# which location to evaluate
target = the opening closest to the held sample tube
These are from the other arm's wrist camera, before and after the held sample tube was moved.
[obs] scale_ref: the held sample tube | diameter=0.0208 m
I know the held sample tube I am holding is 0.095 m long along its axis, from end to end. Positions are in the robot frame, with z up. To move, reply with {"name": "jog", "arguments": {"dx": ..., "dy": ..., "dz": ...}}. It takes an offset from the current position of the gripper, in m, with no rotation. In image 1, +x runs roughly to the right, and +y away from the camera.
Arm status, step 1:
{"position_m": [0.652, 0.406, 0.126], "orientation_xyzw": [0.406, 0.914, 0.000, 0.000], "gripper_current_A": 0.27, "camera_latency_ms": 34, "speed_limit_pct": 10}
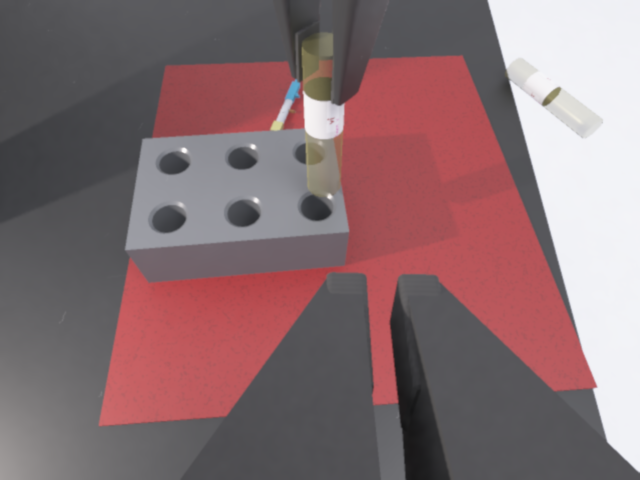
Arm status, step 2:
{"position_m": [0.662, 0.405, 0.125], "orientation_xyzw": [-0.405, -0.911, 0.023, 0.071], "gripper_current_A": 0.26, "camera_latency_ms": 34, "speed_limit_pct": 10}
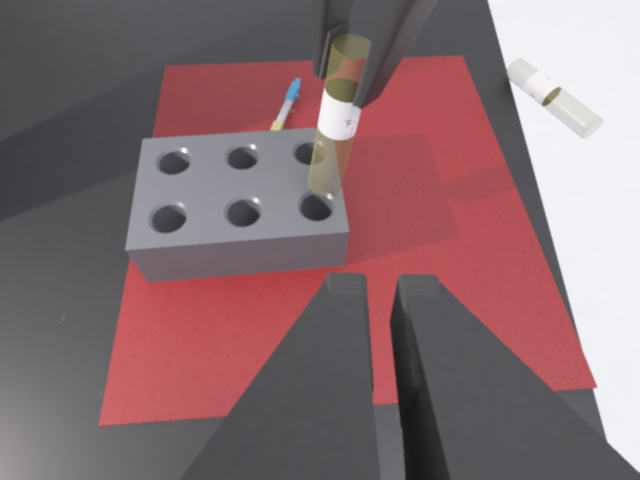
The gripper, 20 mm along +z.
{"name": "jog", "arguments": {"dx": 0.000, "dy": 0.000, "dz": 0.020}}
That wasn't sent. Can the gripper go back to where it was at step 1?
{"name": "jog", "arguments": {"dx": -0.010, "dy": 0.001, "dz": 0.001}}
